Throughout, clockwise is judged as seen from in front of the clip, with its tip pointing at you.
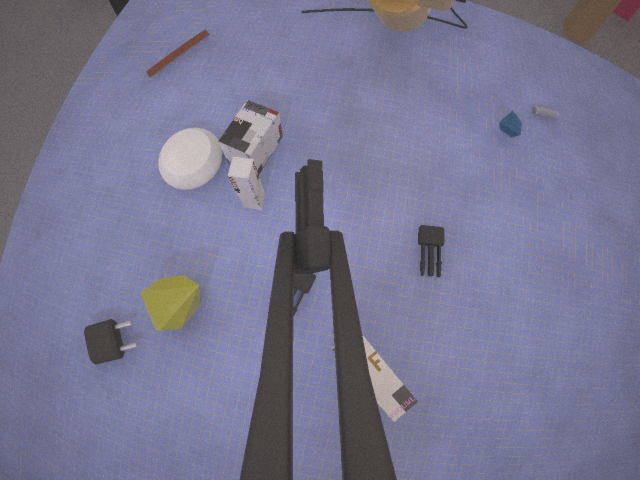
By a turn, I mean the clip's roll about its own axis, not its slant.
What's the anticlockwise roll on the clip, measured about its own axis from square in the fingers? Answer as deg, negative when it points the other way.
21.7
